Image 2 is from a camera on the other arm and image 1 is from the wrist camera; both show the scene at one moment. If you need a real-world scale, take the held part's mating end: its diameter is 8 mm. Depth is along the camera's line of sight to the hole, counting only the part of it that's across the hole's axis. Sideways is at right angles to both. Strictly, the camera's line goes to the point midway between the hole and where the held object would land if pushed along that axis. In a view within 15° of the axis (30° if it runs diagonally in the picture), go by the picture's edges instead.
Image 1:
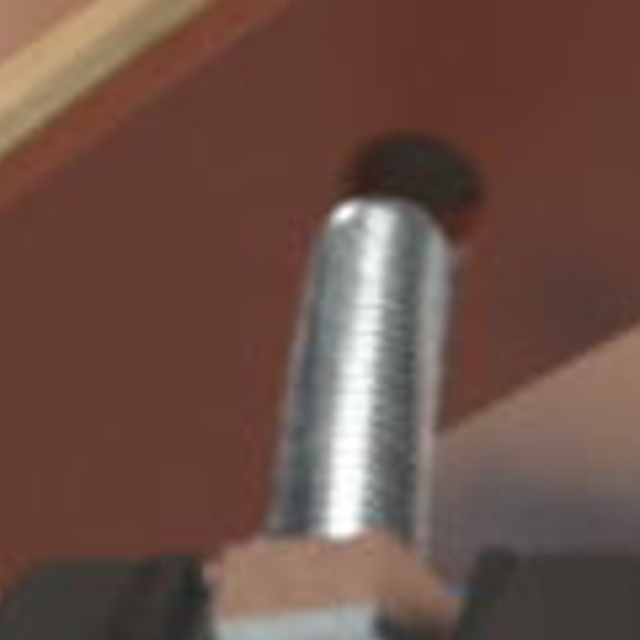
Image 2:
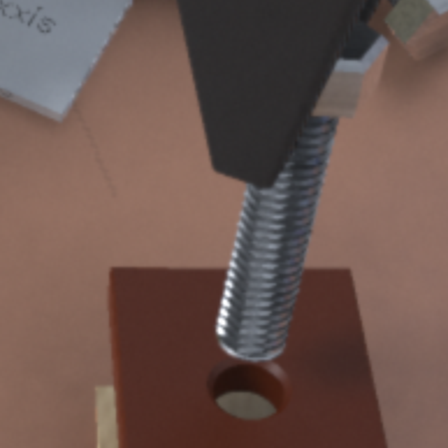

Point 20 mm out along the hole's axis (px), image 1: (331, 398)
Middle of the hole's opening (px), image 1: (414, 201)
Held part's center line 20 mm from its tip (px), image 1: (353, 464)
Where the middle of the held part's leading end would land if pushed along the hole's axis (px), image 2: (242, 384)
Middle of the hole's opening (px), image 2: (249, 387)
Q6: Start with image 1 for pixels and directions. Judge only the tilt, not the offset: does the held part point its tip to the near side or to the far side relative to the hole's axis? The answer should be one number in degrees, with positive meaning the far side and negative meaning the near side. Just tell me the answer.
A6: 5
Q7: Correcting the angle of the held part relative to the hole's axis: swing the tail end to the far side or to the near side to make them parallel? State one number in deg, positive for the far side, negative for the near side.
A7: 5
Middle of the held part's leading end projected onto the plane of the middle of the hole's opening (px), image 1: (411, 188)
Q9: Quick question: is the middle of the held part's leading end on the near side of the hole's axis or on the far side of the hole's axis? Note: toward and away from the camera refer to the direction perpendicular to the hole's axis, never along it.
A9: Near side
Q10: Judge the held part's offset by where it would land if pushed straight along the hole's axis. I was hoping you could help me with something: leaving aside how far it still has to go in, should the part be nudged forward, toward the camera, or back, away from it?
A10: back
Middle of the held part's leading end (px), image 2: (249, 341)
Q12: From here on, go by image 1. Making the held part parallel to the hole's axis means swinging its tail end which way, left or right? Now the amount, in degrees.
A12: Left, 8°
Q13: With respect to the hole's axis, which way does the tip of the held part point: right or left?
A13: Left
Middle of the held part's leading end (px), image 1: (382, 255)
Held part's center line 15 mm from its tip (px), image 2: (274, 233)
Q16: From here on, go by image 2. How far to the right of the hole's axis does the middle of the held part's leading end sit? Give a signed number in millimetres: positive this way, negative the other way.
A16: -0.9
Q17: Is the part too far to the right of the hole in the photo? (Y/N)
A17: N
